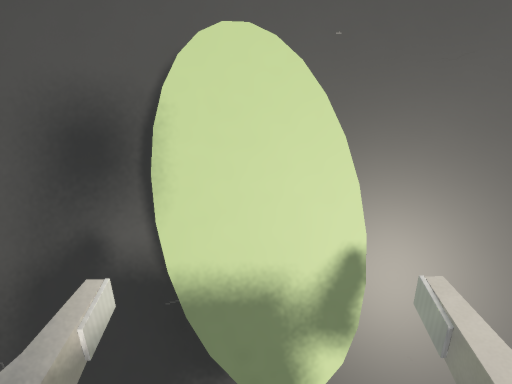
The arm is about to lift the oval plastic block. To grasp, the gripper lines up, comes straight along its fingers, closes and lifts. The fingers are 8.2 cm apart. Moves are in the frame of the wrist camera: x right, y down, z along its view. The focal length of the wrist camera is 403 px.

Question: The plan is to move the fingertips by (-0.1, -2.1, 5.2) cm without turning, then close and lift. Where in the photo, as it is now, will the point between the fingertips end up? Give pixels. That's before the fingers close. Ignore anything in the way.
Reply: (259, 205)

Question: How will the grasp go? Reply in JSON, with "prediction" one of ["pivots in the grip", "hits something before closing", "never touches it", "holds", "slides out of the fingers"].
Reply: {"prediction": "holds"}

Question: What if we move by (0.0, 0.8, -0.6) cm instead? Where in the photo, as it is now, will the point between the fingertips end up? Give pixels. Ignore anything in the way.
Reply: (263, 328)

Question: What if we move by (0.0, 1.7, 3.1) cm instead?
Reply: (261, 317)

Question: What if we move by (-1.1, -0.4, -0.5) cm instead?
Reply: (222, 277)

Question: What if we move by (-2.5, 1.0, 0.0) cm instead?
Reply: (170, 326)

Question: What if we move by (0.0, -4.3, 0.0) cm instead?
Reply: (263, 131)

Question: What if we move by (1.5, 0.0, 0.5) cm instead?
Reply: (315, 286)

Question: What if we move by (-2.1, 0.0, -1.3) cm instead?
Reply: (179, 303)
